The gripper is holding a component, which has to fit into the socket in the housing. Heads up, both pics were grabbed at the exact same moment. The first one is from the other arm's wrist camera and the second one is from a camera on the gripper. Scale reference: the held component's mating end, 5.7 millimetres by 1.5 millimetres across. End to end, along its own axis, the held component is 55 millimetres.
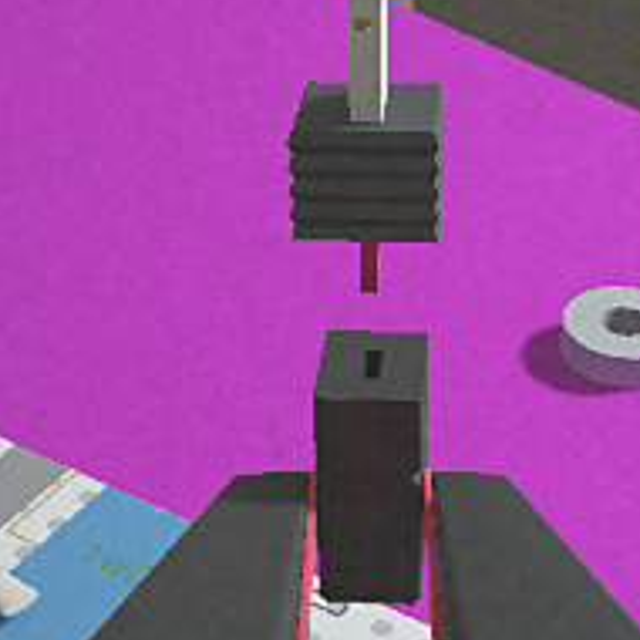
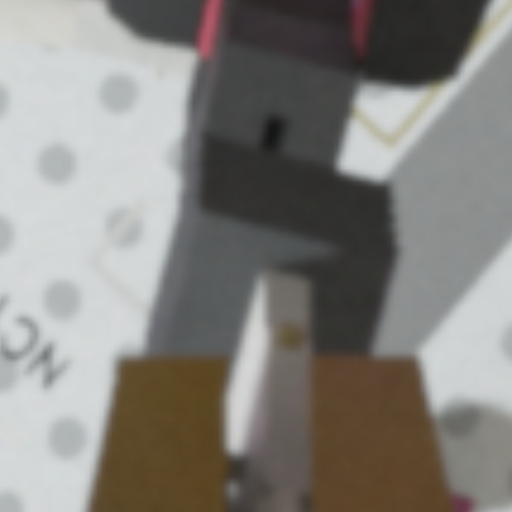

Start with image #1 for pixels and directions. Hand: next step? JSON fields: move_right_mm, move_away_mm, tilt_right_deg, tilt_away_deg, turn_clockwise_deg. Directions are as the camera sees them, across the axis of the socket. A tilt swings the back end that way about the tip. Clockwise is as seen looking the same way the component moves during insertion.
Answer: {"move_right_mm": 0.0, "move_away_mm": 0.0, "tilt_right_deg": 0, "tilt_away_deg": 0, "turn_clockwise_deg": 0}

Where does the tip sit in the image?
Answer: (371, 280)

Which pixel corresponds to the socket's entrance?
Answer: (372, 364)

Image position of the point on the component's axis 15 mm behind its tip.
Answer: (369, 126)

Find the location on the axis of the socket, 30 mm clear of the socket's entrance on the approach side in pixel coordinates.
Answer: (369, 58)

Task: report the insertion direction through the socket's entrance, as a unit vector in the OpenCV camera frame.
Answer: [0.01, 0.85, 0.52]

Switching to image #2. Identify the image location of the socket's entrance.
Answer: (268, 156)

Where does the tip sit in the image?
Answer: (268, 212)

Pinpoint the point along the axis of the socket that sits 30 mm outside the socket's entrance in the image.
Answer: (268, 373)

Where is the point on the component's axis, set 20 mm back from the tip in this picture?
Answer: (269, 363)

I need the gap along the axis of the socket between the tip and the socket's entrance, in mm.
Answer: 9

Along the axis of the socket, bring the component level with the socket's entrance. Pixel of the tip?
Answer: (268, 156)

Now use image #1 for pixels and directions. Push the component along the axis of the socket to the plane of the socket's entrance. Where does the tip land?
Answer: (372, 364)
